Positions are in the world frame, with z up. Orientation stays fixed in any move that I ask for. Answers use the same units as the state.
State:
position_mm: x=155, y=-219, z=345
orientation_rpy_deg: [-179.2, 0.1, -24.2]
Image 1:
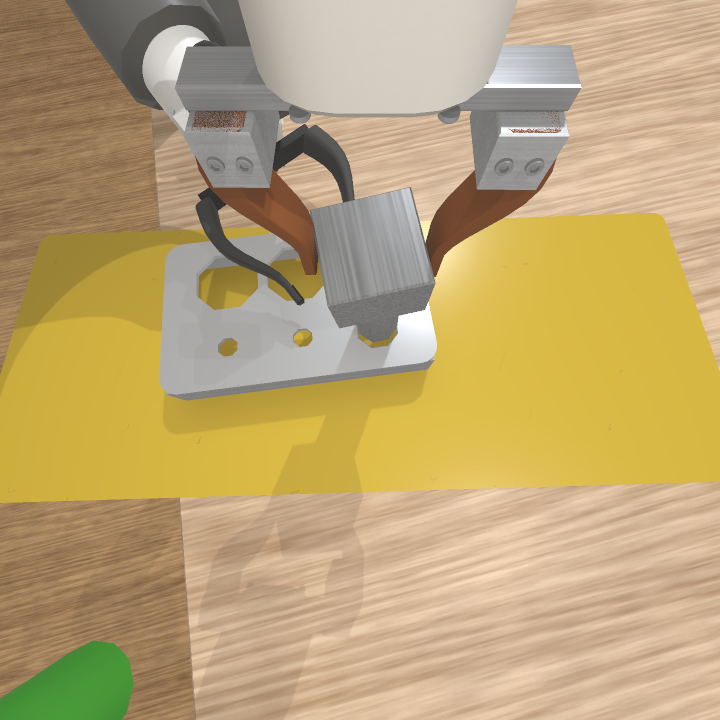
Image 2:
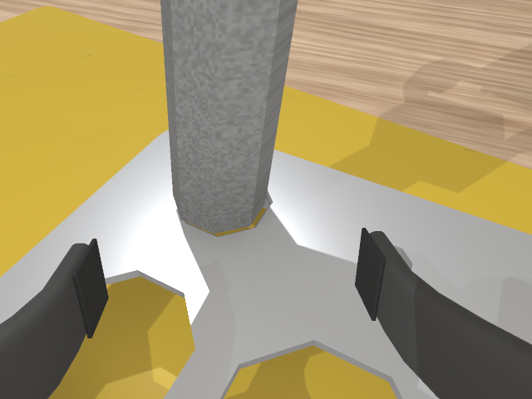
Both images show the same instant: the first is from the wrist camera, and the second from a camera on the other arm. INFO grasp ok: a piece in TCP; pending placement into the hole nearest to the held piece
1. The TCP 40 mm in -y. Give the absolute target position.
x=155, y=-259, z=345
